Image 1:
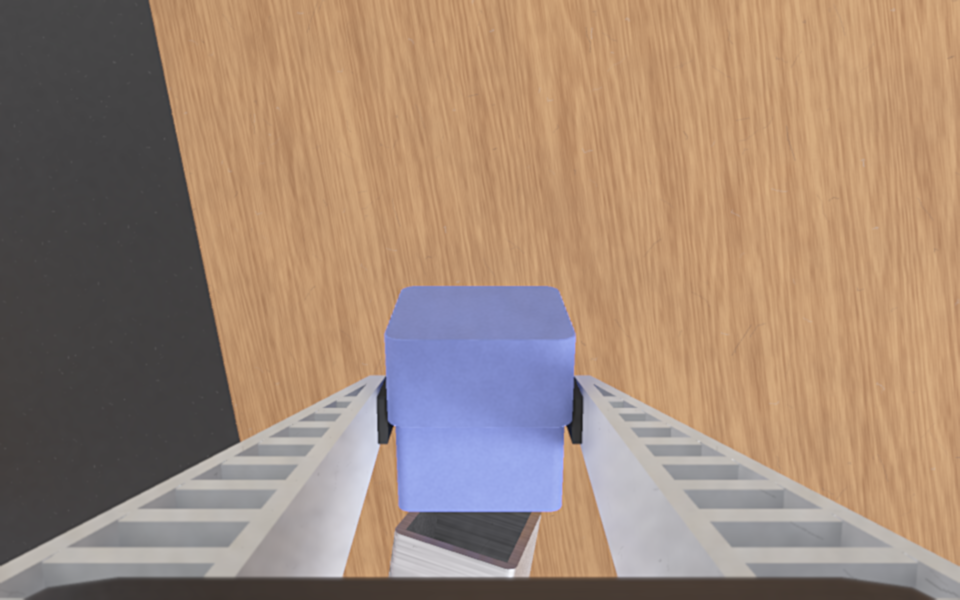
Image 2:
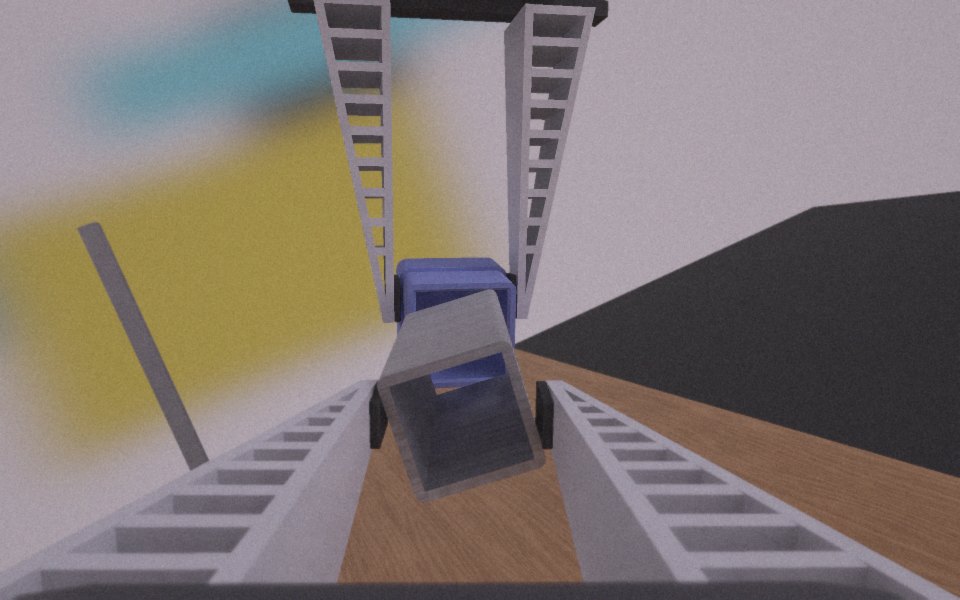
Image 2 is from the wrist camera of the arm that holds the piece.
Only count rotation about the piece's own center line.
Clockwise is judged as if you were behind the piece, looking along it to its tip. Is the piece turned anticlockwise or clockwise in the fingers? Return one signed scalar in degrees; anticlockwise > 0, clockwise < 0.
18
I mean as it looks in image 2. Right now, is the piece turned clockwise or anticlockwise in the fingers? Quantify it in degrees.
Anticlockwise, 18 deg
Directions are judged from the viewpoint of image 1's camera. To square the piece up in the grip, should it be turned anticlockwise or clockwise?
Anticlockwise
